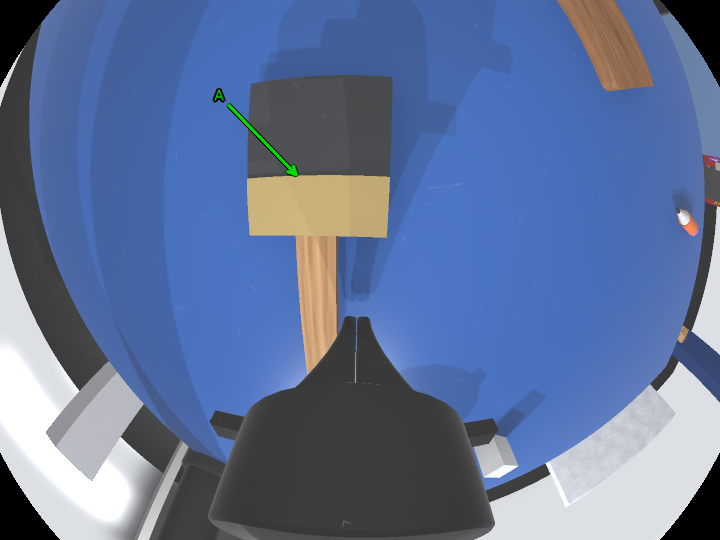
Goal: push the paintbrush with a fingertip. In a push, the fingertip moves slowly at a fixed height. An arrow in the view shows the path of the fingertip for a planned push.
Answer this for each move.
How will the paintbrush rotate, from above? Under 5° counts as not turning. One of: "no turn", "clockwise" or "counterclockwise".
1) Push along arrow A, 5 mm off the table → clockwise
